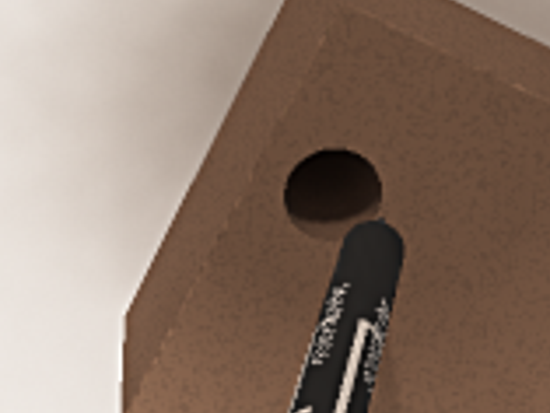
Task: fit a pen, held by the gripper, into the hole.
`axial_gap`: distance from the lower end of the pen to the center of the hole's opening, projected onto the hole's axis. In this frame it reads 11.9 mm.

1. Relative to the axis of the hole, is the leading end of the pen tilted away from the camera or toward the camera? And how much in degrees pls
4 degrees away

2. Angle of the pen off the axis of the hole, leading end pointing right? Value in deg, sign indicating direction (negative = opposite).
+12

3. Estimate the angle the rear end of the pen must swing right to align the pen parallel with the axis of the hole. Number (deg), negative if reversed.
+12
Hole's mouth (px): x=333, y=195
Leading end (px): x=381, y=220
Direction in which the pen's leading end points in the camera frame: [0.19, -0.46, 0.87]
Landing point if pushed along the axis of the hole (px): x=372, y=190
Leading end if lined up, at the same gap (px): x=340, y=225
